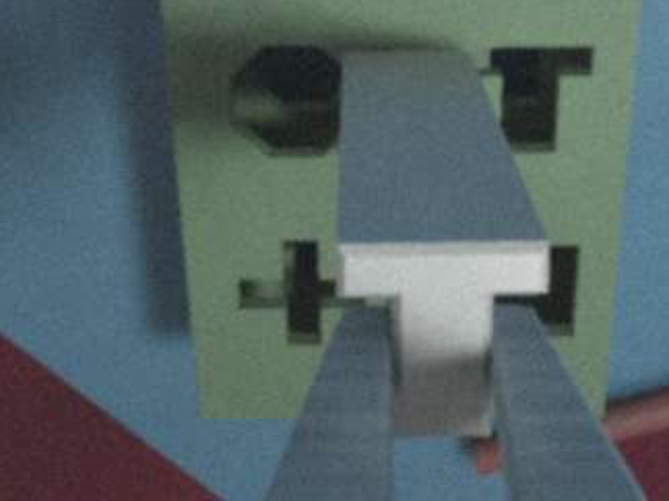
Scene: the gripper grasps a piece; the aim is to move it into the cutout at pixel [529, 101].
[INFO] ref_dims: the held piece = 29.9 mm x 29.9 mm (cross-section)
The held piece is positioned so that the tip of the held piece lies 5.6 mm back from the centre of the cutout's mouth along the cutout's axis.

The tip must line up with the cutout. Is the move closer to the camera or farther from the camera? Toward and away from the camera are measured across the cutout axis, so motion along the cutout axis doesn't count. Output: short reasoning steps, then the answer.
Tip at (405, 109), cutout at (529, 101)
Gap along the axis ≈ 5.6 mm
Pushed straight in, it lands at (405, 96)
Its miss has a component of 25.1 px closer to the camera
Scale that way ≈ 3.53 px/mm
Offset = 25.1 / 3.53 = 7.1 mm
So: farther
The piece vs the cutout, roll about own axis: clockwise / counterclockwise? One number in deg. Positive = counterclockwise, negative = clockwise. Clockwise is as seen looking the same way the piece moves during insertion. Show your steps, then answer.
Across its tip, its midline runs from (348, 109) to (462, 108)
Matched to the cutout, that would run from (348, 110) to (462, 107)
So it's rolled about 1° clockwise
So: -1
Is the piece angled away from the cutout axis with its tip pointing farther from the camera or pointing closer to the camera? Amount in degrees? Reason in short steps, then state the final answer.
If it were straight, the piece would be seen about 32° from end-on
It's seen about 22° from end-on
Its back end leans 32 - 22 = 10° closer to the camera, so its tip points farther from the camera
So: 10° farther
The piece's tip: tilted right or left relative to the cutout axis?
left
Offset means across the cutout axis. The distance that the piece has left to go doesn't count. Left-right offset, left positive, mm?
30.2 mm
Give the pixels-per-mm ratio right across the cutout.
4.1
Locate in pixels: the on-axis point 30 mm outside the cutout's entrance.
(553, 176)
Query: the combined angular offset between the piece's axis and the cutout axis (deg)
10
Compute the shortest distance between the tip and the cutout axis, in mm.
31.0
